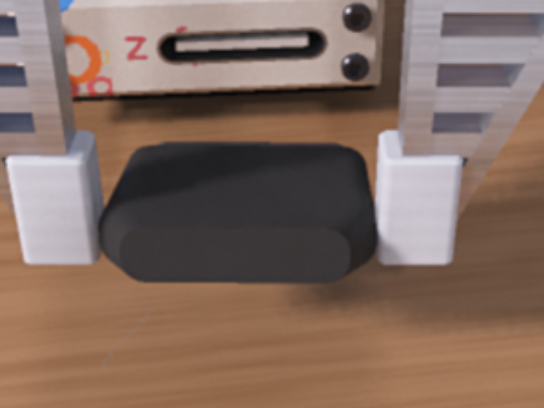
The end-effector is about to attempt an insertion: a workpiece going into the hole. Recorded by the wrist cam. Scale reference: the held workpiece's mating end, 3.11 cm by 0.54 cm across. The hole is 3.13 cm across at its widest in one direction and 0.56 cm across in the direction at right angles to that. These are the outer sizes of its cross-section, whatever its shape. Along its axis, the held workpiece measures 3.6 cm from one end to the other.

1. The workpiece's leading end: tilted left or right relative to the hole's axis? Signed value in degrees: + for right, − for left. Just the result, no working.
4
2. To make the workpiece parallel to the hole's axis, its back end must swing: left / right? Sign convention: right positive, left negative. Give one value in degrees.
4
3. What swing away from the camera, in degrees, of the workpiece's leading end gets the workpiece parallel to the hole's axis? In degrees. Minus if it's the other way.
-13
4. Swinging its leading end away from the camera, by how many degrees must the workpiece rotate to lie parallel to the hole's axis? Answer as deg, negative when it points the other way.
-13
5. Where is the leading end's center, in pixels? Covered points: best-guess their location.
[249, 157]
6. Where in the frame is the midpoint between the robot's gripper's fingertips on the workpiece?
[239, 248]
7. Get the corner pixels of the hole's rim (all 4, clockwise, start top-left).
[160, 35], [322, 29], [322, 56], [162, 62]
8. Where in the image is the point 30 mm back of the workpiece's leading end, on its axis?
[237, 236]
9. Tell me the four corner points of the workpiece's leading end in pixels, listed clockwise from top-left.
[152, 140], [346, 141], [346, 173], [154, 172]
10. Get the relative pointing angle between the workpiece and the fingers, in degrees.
80°
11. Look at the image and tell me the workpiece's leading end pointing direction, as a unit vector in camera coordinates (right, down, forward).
[0.01, -0.37, 0.93]
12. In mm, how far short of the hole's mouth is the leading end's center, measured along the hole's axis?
38.6 mm
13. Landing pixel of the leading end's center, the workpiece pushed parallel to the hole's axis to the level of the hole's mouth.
[241, 46]
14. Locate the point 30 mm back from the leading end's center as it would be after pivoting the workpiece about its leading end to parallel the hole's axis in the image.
[259, 281]
